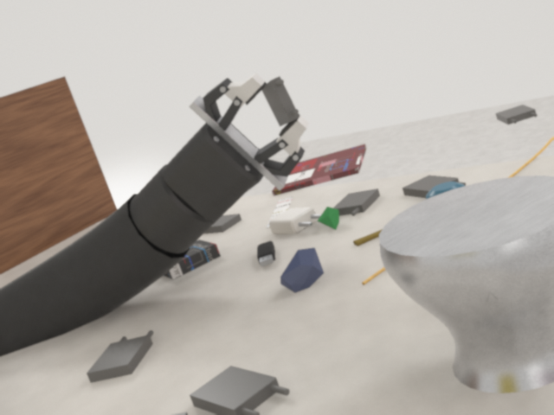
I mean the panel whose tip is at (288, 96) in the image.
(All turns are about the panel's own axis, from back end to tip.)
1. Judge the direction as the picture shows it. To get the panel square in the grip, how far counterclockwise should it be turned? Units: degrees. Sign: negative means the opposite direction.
+20.7
